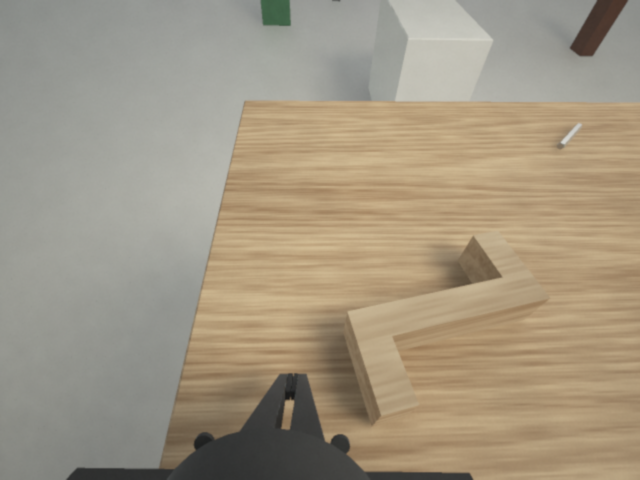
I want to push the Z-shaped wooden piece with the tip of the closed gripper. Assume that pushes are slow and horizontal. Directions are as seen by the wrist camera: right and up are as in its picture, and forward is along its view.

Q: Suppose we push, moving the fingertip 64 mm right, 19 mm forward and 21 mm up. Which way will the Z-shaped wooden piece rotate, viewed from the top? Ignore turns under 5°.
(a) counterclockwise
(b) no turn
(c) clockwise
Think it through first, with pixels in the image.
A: The push goes from (293, 377) to (411, 324).
In the image, it goes mostly right.
The center of mass is at (442, 316). Projected to the push's height, it's at (448, 308).
The push's line passes through the center of mass.
Pushing right, through the center of mass, slides it with almost no turn.
Answer: b

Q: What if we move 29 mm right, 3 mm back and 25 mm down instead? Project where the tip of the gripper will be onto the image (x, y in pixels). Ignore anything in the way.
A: (352, 431)

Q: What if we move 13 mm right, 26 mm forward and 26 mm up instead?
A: (320, 312)

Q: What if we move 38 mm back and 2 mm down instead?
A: (286, 425)
